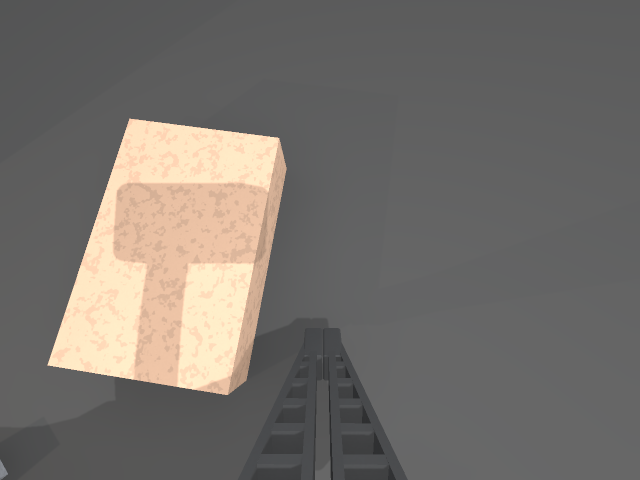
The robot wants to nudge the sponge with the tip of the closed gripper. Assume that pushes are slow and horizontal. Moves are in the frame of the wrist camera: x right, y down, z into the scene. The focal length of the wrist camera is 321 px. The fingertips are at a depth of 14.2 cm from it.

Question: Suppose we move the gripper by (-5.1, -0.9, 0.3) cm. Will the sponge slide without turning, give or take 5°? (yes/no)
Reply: no

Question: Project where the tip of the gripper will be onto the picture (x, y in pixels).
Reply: (208, 317)

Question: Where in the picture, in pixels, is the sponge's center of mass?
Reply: (188, 249)
